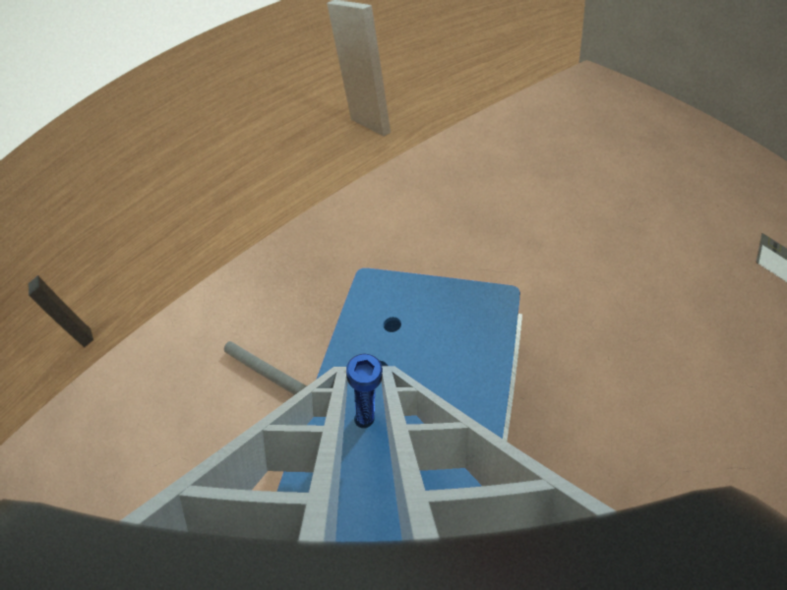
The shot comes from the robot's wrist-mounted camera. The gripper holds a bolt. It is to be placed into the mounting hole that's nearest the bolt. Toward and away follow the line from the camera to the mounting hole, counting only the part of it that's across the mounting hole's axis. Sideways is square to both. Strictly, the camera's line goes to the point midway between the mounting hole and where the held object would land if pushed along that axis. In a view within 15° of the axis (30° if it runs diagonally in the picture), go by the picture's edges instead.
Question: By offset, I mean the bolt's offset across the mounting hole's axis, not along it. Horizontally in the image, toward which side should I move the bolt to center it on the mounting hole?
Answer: The left.

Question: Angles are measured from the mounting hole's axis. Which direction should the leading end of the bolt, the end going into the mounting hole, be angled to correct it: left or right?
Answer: right

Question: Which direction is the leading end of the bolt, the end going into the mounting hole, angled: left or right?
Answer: left
